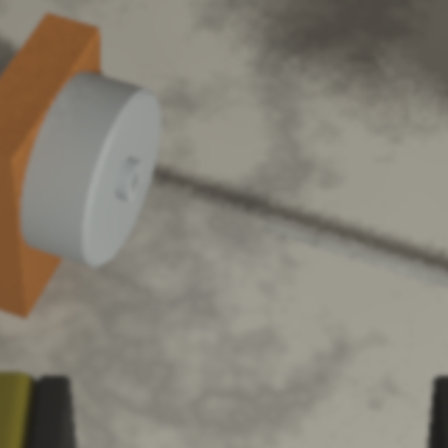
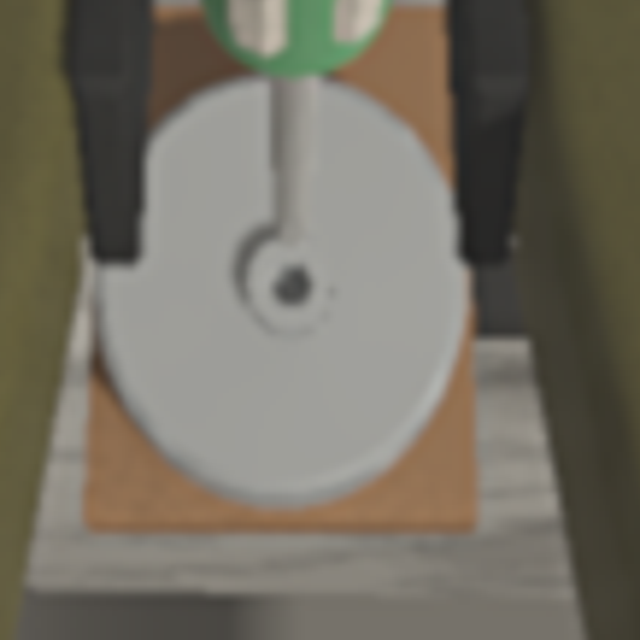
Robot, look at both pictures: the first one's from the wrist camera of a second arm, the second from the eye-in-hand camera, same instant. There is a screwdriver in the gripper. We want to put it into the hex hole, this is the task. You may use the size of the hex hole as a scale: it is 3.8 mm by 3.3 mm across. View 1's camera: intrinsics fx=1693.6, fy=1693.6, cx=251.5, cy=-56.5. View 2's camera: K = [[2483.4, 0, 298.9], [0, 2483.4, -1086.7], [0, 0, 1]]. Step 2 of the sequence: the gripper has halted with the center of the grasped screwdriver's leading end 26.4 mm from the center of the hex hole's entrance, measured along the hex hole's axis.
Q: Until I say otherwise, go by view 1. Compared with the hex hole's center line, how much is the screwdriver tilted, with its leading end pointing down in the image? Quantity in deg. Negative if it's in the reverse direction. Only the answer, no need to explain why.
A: -0.2

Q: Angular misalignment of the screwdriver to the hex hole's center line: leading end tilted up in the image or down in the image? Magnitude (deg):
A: Up, 0.2°

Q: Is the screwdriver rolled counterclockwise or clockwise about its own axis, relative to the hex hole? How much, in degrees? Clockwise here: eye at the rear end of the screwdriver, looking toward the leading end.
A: Unclear from this view: somewhere between 26.0° clockwise and 12.0° counterclockwise. A closer look or another angle would help.

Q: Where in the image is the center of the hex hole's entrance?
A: (135, 181)

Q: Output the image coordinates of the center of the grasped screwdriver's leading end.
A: (267, 222)

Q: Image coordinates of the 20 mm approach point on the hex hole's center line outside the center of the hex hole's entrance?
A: (234, 212)

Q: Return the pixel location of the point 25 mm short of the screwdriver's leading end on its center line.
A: (396, 263)

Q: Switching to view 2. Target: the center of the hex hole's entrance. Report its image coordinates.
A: (290, 283)

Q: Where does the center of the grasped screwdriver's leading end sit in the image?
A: (291, 228)

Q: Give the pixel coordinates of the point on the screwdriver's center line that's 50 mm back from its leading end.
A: (293, 87)

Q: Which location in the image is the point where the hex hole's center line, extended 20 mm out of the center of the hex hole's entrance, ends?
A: (289, 243)

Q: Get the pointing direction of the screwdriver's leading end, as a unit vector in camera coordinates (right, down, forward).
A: [-0.01, 0.61, 0.79]

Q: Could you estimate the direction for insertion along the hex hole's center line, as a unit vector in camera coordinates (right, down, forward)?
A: [0.00, 0.61, 0.79]

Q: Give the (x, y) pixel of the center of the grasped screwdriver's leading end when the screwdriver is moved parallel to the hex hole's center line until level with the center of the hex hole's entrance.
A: (292, 283)

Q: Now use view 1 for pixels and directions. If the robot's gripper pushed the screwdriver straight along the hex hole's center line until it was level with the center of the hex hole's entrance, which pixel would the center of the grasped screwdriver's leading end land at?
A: (135, 181)
